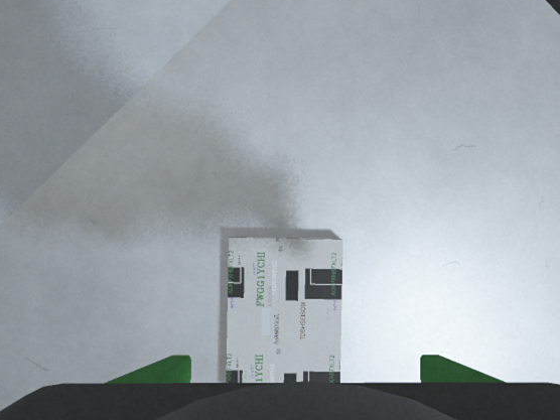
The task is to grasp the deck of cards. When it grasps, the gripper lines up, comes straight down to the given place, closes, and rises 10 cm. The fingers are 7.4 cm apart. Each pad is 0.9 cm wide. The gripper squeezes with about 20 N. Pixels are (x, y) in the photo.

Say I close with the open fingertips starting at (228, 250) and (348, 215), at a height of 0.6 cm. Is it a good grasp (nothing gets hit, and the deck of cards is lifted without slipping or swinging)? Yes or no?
No
